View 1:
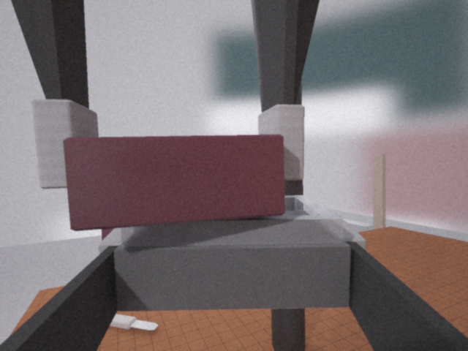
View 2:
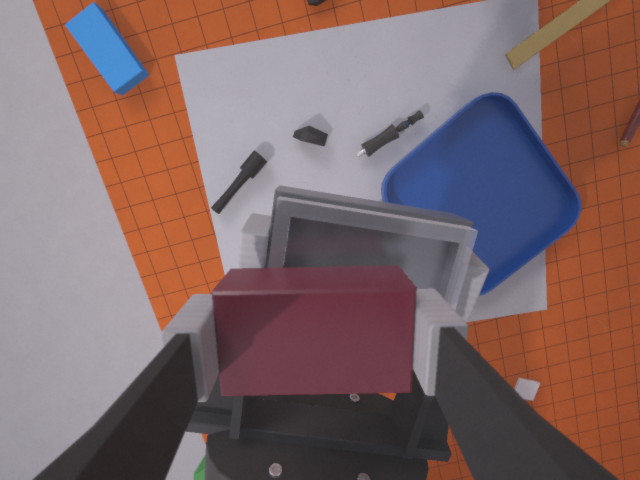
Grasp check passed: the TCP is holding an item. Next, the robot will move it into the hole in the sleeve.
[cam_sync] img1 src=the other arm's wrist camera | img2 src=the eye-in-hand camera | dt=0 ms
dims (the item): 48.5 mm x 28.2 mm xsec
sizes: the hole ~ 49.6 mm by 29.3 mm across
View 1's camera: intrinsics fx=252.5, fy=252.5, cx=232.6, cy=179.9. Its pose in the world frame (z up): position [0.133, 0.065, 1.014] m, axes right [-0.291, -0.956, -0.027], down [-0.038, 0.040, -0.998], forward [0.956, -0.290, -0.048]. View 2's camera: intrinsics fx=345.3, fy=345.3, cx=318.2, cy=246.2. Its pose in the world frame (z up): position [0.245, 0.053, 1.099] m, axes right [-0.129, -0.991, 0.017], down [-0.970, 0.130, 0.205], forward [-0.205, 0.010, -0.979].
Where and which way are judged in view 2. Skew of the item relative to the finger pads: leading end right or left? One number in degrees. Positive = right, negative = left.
1
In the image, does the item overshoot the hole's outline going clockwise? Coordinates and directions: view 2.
No.
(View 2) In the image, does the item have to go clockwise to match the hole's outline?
Yes.
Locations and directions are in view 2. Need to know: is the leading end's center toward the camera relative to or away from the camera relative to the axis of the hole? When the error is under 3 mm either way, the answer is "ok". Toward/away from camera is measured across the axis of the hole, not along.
away
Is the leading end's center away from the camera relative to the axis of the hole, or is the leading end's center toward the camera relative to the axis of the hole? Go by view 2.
away
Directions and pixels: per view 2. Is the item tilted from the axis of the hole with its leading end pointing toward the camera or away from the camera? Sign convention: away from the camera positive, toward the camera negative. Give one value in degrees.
2
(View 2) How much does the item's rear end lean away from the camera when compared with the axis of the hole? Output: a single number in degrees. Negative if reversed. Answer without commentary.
-2
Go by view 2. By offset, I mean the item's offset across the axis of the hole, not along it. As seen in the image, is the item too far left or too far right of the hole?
Too far left
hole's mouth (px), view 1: (231, 205)
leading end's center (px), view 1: (185, 212)
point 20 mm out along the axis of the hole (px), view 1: (231, 145)
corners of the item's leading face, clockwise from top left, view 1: (75, 231), (111, 209), (253, 200), (281, 215)
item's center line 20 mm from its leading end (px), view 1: (182, 141)
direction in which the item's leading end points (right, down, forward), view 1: [0.04, 1.00, 0.07]
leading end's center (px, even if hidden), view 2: (315, 311)
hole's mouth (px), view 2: (366, 277)
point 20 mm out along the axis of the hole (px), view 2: (378, 306)
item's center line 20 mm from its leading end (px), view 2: (315, 344)
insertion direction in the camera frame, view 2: [-0.02, -0.26, 0.97]
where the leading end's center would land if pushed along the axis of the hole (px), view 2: (315, 309)
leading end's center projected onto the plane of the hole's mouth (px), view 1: (186, 215)
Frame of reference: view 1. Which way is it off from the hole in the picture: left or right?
Left
